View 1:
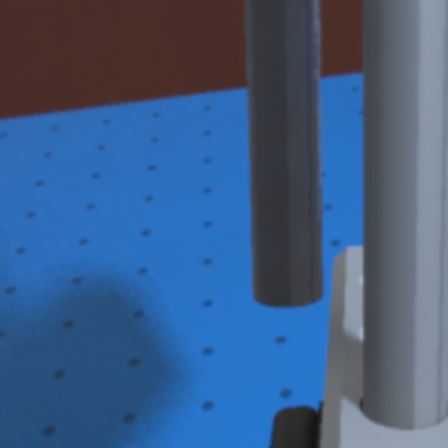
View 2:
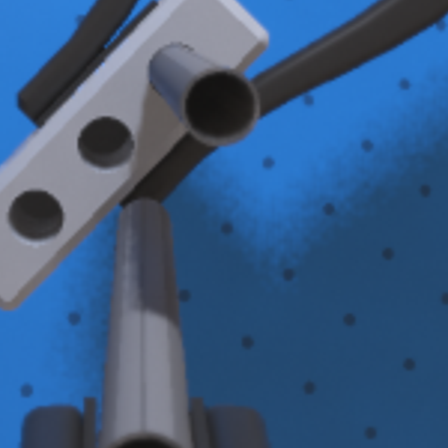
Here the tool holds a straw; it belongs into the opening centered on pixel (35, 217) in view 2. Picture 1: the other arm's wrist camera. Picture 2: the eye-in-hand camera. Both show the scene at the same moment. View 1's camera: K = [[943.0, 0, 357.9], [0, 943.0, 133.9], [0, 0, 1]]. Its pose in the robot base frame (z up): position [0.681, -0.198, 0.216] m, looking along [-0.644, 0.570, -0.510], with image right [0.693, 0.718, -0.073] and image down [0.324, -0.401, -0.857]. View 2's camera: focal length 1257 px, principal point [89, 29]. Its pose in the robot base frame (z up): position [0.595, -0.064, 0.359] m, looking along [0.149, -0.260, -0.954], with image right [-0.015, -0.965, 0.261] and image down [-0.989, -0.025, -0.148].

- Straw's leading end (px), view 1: [288, 296]
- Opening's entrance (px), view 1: [393, 280]
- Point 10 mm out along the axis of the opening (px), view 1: [393, 220]
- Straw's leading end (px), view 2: [144, 224]
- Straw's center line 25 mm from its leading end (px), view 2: [144, 258]
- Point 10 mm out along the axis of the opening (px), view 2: [33, 226]
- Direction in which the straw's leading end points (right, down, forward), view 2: [0.04, -0.07, 1.00]
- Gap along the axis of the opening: 3 mm
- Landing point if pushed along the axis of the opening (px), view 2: [143, 222]
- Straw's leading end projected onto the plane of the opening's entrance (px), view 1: [288, 316]

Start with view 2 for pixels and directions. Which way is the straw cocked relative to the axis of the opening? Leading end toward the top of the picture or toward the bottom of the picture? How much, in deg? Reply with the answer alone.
3° up

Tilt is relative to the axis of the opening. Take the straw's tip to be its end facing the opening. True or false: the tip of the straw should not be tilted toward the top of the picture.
True

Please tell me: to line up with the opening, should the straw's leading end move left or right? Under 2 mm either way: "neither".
Left

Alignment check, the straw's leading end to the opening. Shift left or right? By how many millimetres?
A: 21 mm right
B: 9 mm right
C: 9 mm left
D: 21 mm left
D

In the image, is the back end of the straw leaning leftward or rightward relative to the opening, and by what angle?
Leftward, 2°

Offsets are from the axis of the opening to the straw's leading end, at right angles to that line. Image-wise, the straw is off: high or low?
Low

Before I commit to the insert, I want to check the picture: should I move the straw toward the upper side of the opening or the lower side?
Move it toward the upper side in the picture.
